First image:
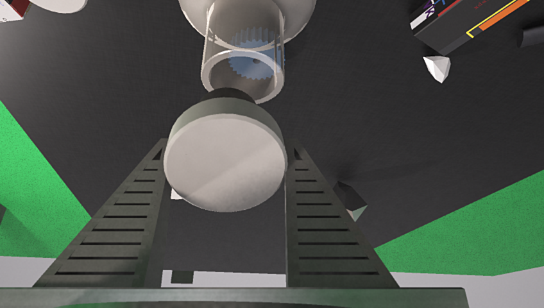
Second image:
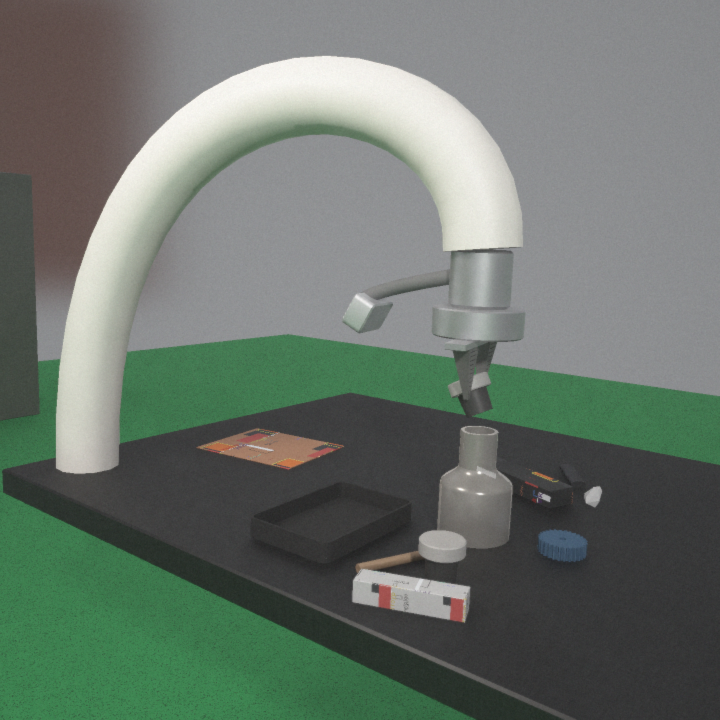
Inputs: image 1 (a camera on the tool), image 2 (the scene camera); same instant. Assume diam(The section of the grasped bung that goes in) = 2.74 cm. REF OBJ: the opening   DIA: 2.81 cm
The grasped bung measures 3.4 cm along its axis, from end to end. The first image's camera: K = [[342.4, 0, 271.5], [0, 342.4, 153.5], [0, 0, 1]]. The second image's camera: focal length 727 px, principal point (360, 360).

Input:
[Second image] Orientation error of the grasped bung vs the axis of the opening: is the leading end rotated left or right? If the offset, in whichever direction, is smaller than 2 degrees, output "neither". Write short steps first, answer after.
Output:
Leading end at (479, 413)
20 mm back along its center line: (472, 392)
If it were straight, that would be at (481, 391)
The difference has a component of 9.0 px left
At about 1.11 px/mm, that's 9.0 / 1.11 = 8.1 mm
Its back end leans asin(8.1 / 20) = 24° that way, so its leading end points right
Answer: right
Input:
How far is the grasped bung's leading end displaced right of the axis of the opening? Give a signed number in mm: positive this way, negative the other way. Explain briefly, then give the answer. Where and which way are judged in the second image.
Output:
Leading end at (479, 413), opening at (479, 430)
Gap along the axis ≈ 17.5 mm
Pushed straight in, it lands at (478, 431)
Its miss has a component of 0.7 px left
Scale that way ≈ 1.1 px/mm
Offset = 0.7 / 1.1 = 0.6 mm
Answer: -0.6
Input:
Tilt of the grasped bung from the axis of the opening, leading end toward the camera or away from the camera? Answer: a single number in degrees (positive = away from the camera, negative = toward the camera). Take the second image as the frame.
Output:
-13
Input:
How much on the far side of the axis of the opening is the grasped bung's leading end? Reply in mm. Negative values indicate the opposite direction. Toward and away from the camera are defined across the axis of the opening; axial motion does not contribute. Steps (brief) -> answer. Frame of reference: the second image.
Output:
The second image: leading end at (479, 413), opening at (479, 430)
The first image: leading end at (227, 117), opening at (243, 80)
Let g be the gap along the axis, d the offset away from the second image's camera, and s the offset to the right in the second image
s ≈ -0.6 mm
In the second image it looks 15.6 mm out along the axis: 0.97 g + 0.24 d = 15.6
In the first image it looks -5.3 mm across the axis (right is positive): 0.93 d + 0.36 s = -5.3
Solving: g = 17.4 mm, d = -5.5 mm
Answer: -5.5
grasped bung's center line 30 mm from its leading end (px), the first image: (227, 162)
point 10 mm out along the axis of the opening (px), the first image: (242, 100)
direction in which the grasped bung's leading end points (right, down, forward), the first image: [-0.10, -0.57, 0.81]
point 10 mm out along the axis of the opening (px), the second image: (480, 419)
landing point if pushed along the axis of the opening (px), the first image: (230, 82)
